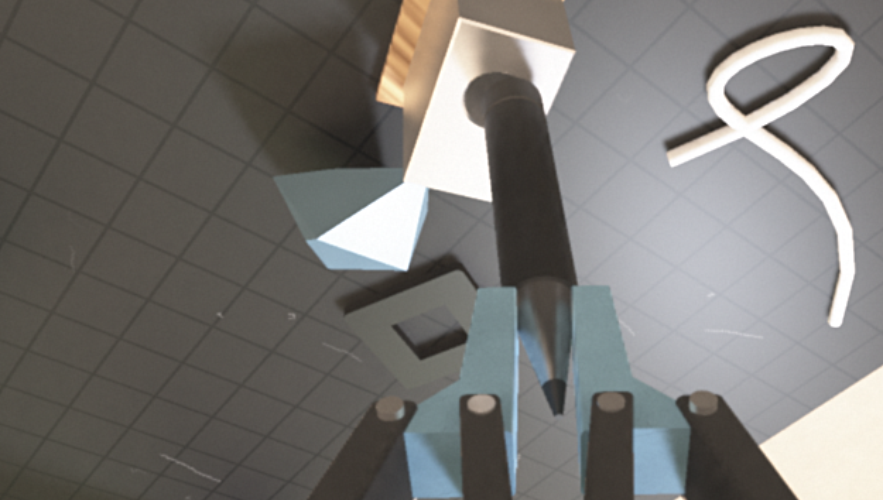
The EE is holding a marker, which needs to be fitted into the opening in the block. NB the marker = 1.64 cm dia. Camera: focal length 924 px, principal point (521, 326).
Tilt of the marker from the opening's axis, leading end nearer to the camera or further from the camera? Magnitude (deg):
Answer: 0°
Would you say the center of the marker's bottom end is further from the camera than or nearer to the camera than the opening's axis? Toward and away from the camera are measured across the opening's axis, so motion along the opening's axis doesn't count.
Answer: Nearer
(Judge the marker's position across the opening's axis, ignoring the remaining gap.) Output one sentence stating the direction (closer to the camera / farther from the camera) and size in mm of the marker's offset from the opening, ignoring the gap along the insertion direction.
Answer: The marker is 1.0 mm closer to the camera.
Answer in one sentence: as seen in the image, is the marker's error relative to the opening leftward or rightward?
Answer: Its error is rightward.
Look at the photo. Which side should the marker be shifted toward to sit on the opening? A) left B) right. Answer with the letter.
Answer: A
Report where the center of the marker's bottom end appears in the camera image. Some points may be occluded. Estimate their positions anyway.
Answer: (511, 102)
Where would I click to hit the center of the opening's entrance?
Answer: (495, 101)
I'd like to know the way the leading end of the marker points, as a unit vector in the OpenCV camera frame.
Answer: [-0.09, -0.73, 0.68]
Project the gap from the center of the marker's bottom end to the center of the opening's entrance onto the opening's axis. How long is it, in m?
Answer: 0.0032 m
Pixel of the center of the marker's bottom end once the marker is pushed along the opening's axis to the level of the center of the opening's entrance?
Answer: (510, 95)
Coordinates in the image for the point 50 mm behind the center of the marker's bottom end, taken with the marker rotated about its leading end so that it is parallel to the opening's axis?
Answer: (530, 225)
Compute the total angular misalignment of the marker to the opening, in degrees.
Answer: 0°
